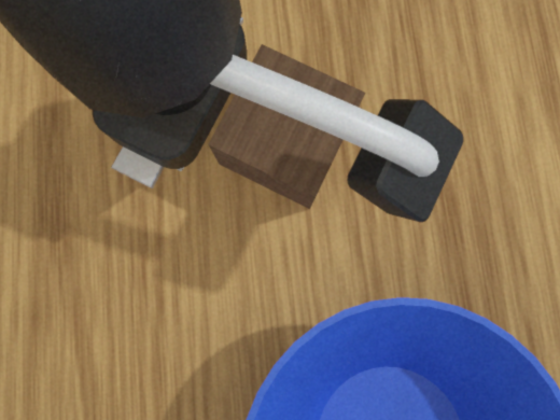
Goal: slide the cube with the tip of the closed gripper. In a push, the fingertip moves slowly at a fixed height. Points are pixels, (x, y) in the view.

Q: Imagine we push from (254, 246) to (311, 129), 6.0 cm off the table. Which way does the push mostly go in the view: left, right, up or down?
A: up

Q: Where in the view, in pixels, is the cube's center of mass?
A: (287, 131)

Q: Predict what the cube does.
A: It slides, and turns counterclockwise by about 20° (seen from above).
